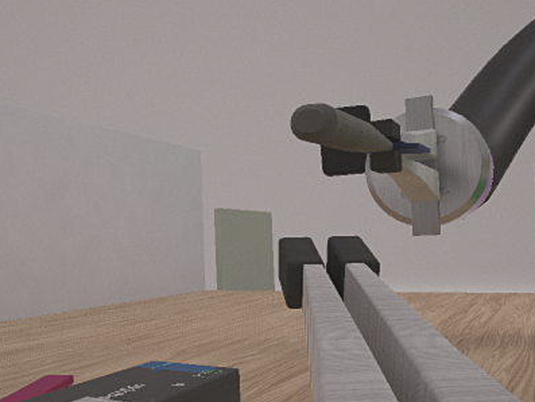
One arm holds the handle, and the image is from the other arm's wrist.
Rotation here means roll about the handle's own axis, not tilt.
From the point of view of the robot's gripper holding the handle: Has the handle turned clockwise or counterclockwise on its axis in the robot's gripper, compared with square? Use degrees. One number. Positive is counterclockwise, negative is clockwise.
4

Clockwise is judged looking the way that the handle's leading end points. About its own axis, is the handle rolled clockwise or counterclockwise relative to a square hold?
Counterclockwise

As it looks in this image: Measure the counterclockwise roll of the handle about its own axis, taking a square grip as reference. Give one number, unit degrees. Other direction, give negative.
-4
